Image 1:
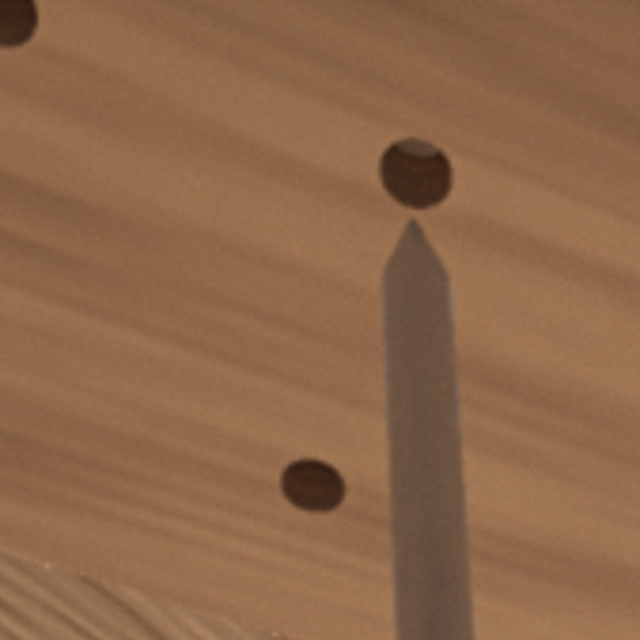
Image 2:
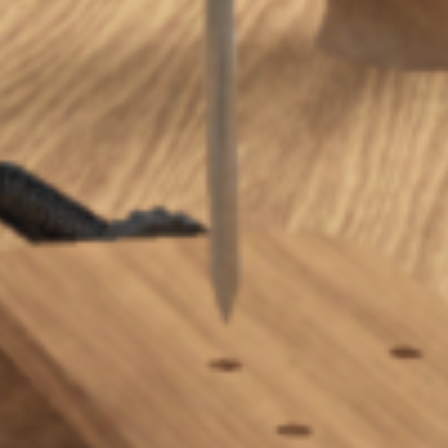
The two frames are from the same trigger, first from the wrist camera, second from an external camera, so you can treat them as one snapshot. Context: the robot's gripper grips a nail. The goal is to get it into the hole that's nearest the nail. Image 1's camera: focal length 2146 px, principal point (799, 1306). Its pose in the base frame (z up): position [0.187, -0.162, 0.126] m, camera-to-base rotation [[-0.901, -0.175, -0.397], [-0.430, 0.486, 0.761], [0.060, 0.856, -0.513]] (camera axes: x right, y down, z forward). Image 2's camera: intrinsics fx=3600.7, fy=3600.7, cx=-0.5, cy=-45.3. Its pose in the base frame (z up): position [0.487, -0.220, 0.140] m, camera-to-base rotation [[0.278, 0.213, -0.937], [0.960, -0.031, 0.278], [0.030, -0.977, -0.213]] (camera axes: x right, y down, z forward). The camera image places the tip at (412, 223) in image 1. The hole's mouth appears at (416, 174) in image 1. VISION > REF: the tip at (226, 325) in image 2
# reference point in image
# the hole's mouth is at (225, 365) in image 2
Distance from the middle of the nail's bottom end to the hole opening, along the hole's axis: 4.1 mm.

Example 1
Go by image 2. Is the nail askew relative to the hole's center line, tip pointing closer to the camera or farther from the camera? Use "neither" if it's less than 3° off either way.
neither
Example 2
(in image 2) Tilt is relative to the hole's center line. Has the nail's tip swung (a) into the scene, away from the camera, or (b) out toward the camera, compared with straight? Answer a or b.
b
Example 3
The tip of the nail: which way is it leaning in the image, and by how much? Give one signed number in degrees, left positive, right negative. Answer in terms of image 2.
-4°
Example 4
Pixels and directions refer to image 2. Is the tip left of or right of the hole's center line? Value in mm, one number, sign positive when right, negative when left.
0
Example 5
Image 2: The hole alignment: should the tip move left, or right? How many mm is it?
0 mm
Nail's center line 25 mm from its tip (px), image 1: (432, 581)
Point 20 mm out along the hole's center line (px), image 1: (401, 450)
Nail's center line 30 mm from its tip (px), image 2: (219, 23)
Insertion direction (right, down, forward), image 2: [-0.03, 0.98, 0.21]
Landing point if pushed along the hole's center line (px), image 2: (224, 365)
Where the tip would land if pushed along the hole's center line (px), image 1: (415, 171)
